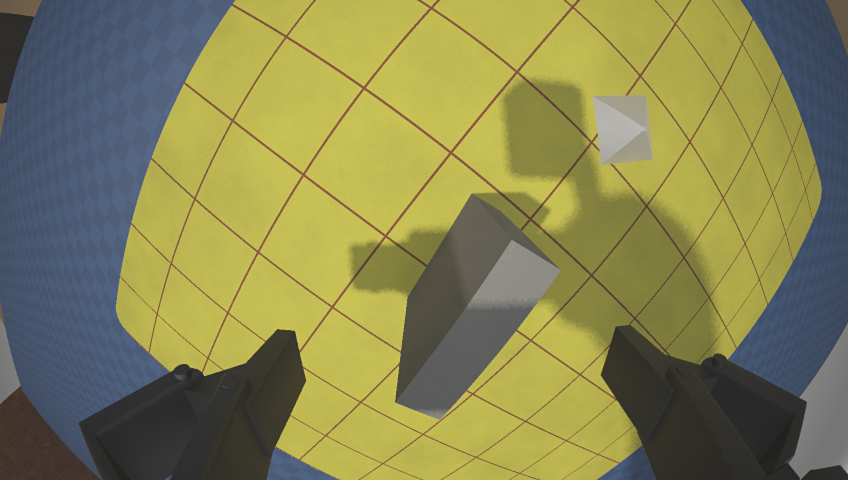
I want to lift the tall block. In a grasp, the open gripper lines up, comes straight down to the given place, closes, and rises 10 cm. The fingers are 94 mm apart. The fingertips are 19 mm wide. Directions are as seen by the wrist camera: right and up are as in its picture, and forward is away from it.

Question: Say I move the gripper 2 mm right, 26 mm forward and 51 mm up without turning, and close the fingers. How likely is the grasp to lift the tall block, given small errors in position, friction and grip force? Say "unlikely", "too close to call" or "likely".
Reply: too close to call

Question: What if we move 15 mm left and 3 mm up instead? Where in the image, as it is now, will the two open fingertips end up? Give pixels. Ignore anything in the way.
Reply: (255, 342) and (566, 347)

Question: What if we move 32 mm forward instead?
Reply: (329, 330) and (568, 328)

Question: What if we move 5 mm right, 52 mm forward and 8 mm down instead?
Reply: (353, 336) and (559, 333)

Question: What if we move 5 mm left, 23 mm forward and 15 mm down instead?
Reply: (312, 373) and (561, 372)

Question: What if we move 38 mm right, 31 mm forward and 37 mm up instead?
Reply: (429, 234) and (647, 236)

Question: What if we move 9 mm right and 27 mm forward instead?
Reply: (350, 334) and (593, 328)
